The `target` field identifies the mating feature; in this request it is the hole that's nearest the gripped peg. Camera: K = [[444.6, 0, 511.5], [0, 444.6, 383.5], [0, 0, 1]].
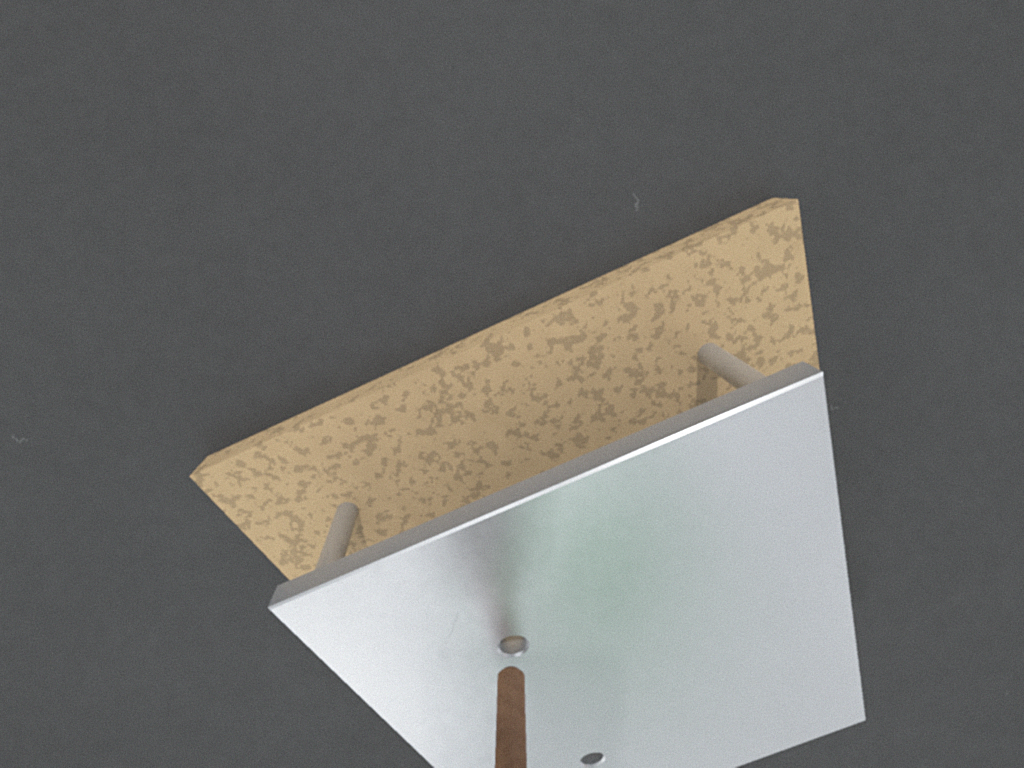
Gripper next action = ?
Swing the gripped peg's rear end 6 degrees right, pivoting on its tip. Shift the gripped peg 1 mm right and 4 mm towards the camera. Then guide it straight in.
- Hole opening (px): [513, 646]
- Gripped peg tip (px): [511, 671]
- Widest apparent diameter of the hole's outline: 29 px
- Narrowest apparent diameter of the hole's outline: 19 px
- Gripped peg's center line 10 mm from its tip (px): [510, 727]
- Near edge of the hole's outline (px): [512, 637]
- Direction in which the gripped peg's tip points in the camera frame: [0.00, -0.42, 0.91]
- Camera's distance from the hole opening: 10.4 cm
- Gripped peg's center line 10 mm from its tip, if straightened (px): [517, 727]
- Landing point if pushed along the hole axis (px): [509, 660]
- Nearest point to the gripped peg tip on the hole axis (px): [514, 657]
